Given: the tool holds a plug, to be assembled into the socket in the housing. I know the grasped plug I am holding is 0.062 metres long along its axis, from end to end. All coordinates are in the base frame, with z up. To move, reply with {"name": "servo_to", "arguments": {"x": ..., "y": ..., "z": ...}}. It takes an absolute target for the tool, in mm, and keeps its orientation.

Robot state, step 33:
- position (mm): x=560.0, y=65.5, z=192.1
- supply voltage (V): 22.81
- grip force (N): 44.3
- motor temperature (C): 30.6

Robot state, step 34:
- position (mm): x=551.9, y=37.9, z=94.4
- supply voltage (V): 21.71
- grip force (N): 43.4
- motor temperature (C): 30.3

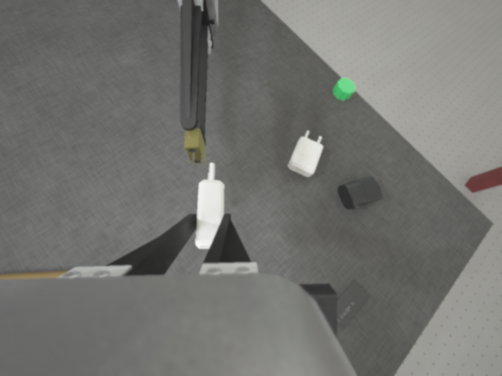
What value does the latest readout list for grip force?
43.4 N

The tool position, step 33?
x=560.0, y=65.5, z=192.1
